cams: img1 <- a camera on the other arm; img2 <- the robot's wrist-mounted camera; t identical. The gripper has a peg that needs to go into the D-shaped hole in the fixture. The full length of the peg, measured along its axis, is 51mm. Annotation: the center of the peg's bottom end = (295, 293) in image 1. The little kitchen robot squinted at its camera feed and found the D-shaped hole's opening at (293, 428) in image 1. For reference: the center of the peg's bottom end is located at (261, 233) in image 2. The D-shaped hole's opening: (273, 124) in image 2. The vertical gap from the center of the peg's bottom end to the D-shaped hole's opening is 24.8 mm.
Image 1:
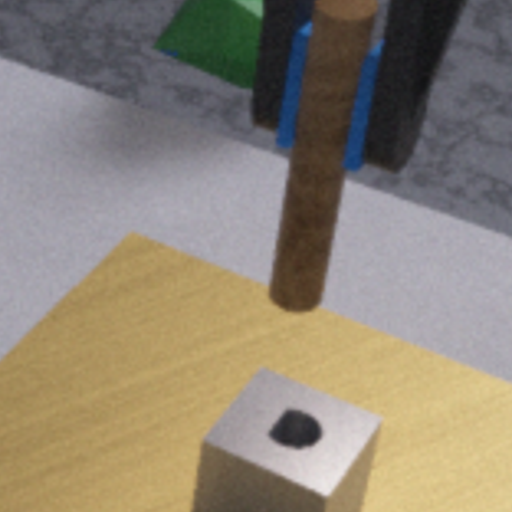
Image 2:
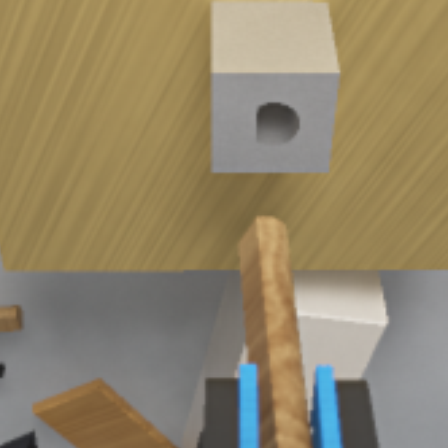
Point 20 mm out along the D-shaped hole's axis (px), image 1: (313, 323)
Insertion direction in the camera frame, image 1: [-0.05, 0.82, 0.57]
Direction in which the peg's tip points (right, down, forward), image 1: [-0.02, 0.75, 0.67]
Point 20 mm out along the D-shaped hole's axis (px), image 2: (279, 205)
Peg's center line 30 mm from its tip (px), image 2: (278, 415)
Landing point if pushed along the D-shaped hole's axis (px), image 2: (255, 130)
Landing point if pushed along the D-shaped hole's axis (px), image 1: (271, 425)

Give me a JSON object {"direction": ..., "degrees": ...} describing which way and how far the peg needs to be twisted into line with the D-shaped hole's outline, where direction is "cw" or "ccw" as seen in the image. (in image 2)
{"direction": "ccw", "degrees": 23}

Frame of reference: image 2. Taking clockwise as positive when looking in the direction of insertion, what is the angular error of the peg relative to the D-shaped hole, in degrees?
23°

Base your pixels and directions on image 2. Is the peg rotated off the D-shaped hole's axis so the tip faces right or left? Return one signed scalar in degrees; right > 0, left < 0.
-1

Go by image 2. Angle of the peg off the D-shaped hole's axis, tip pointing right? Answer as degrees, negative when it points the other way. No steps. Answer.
-1

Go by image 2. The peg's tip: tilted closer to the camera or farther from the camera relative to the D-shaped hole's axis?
Closer

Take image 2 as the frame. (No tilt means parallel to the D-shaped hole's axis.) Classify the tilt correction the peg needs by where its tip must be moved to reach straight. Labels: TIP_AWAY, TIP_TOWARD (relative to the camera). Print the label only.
TIP_AWAY

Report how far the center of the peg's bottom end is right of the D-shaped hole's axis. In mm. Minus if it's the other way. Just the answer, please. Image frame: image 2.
-3.1

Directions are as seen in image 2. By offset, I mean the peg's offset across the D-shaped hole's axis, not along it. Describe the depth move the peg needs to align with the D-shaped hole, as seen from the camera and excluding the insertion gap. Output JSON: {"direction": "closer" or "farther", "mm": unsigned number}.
{"direction": "closer", "mm": 1.0}

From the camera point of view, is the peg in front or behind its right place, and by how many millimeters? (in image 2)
Behind, 1.0 mm

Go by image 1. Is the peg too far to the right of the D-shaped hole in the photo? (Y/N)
N

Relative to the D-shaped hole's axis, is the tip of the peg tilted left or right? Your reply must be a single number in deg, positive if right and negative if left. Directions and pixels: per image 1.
0

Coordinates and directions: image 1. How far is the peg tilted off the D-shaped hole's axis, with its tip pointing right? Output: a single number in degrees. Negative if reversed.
0
